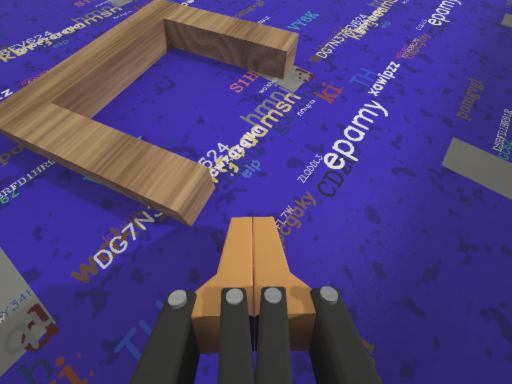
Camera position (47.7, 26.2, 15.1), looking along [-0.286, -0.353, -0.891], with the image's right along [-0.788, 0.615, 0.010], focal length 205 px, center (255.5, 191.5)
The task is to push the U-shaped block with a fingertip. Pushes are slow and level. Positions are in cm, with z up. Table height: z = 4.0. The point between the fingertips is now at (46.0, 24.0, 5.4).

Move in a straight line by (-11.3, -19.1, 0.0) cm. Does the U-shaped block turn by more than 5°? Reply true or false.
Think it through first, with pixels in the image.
The push goes from (252, 232) to (225, 9).
In the image, it goes mostly up.
The center of mass is at (151, 78). Projected to the push's height, it's at (150, 74).
The push's line passes right of the center of mass.
Pushing up, right of the center of mass, turns it counterclockwise.
Answer: true

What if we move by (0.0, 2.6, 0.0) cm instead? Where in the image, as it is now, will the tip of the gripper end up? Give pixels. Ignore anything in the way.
(289, 279)

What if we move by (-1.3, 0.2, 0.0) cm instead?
(277, 220)

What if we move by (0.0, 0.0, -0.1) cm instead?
(252, 233)

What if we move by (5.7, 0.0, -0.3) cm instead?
(142, 317)

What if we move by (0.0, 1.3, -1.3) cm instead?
(268, 258)

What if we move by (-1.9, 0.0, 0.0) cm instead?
(282, 210)
